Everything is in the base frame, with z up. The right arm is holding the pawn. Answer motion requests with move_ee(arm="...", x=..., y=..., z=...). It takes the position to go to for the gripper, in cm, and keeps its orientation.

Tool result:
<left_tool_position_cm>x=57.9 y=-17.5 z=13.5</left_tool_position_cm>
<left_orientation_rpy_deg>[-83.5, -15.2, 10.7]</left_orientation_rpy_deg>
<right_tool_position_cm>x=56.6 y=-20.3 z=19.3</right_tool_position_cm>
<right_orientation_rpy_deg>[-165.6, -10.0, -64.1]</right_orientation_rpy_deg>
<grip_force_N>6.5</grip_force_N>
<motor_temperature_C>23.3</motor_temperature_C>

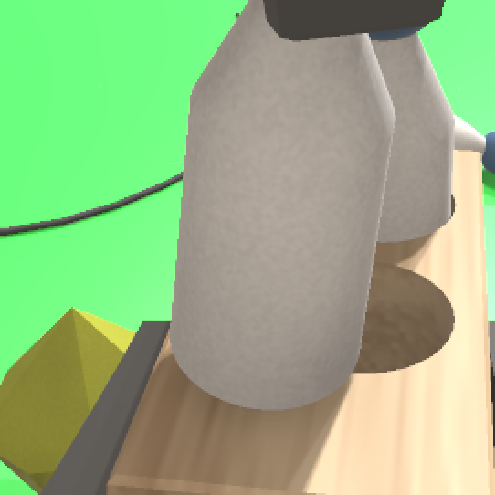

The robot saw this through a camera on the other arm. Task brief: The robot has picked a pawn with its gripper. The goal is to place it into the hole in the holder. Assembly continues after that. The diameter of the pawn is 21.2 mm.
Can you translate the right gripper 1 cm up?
move_ee(arm="right", x=56.6, y=-20.3, z=20.3)
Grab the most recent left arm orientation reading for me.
[-83.5, -15.2, 10.7]
